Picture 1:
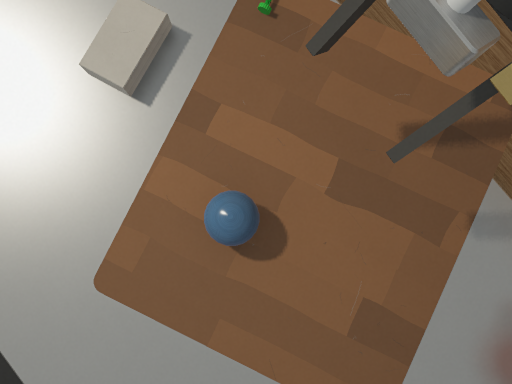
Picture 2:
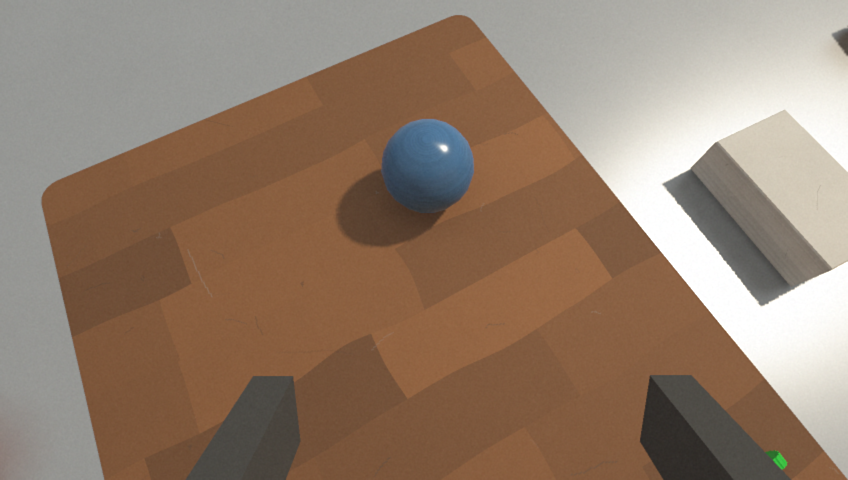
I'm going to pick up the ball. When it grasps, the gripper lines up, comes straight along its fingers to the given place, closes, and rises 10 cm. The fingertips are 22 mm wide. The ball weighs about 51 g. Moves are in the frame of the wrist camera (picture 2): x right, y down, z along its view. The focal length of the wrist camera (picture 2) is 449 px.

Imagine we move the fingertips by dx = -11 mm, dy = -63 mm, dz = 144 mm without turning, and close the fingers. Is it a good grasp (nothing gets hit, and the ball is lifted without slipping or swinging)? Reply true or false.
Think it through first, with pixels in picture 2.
Open fingertips: (346, 213) and (507, 212)
Their height above the table: 13 mm
Way in: clear.
The fingers overlap it by 18 mm from their tips.
They only catch its edge, so the first finger pushes it aside.
Answer: false

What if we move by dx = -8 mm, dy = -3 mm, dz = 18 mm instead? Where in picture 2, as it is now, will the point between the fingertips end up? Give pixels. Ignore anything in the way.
(440, 375)

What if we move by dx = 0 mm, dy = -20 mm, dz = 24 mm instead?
(461, 320)
